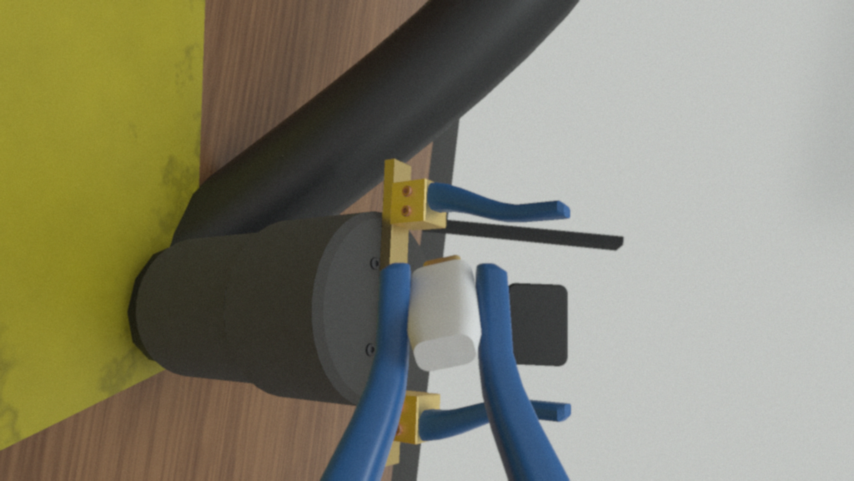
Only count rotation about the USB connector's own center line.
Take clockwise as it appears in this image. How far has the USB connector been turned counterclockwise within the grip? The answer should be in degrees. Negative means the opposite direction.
15
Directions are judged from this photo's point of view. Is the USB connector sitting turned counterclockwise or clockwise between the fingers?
Counterclockwise
